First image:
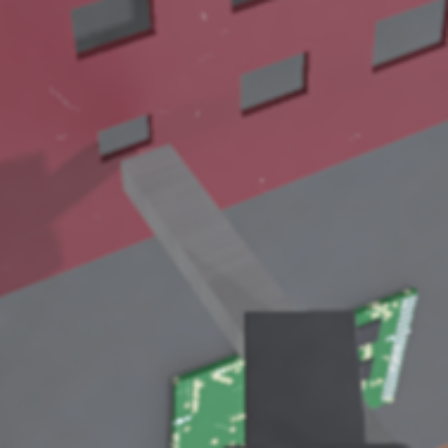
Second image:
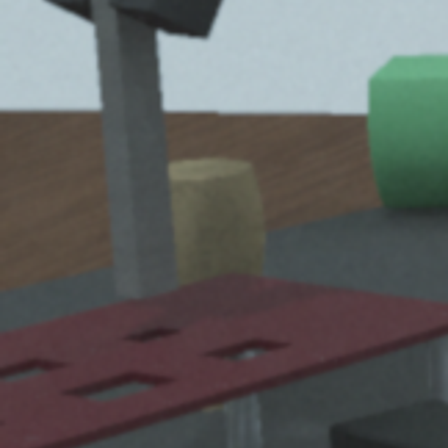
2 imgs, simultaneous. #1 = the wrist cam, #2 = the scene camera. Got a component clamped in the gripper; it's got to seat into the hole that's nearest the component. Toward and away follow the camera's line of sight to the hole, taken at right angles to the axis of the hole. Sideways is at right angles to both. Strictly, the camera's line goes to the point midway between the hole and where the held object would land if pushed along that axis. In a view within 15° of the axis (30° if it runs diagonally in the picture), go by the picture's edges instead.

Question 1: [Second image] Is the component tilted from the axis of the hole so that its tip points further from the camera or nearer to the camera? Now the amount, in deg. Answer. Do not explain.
0°
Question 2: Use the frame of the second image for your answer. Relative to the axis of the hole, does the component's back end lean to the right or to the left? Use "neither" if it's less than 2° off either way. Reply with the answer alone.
neither
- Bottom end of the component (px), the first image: x=146, y=166
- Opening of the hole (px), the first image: x=126, y=138
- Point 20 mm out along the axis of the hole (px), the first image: x=195, y=232
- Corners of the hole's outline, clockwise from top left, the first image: x=98, y=132, x=151, y=113, x=153, y=144, x=101, y=163
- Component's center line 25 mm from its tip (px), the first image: x=237, y=291
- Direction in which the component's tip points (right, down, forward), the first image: [-0.48, -0.64, 0.60]
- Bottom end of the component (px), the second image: x=147, y=292
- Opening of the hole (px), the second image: x=151, y=334
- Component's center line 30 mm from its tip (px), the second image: x=130, y=84
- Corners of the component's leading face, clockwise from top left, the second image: x=116, y=295, x=155, y=285, x=178, y=289, x=140, y=299
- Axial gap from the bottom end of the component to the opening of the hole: 6.2 mm
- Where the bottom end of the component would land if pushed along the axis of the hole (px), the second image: x=151, y=334
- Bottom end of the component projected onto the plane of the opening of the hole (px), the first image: x=126, y=138
